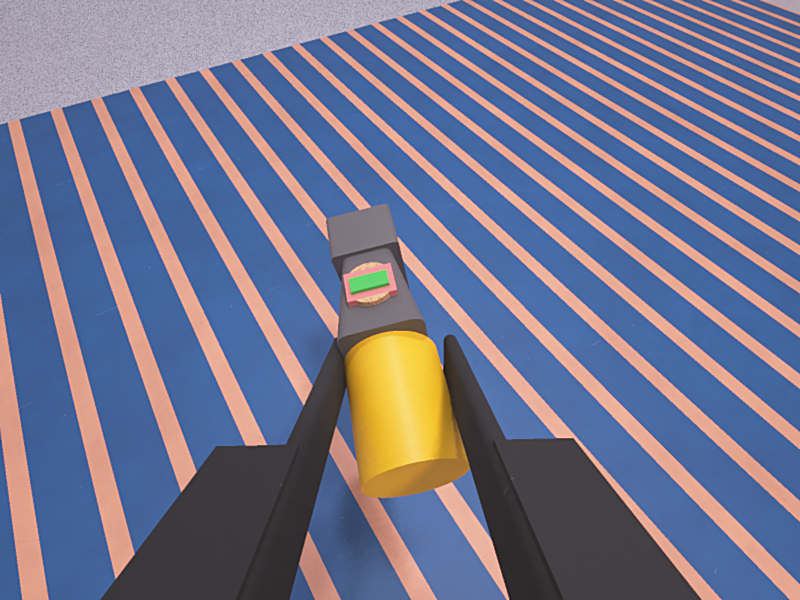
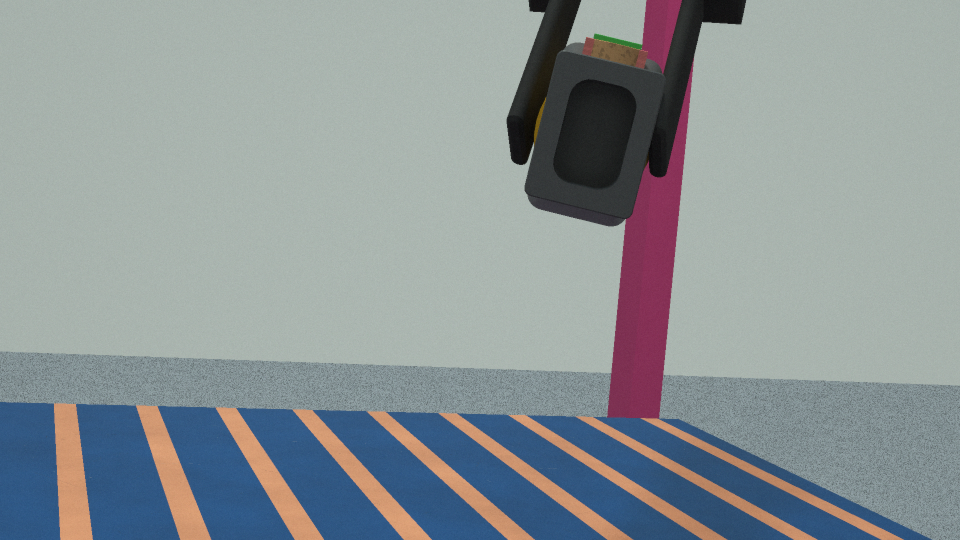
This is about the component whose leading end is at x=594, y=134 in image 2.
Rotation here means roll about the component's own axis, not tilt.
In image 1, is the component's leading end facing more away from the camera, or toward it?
away

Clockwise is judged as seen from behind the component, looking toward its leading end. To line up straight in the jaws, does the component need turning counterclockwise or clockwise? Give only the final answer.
clockwise

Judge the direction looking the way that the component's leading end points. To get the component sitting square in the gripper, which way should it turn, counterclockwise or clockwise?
clockwise
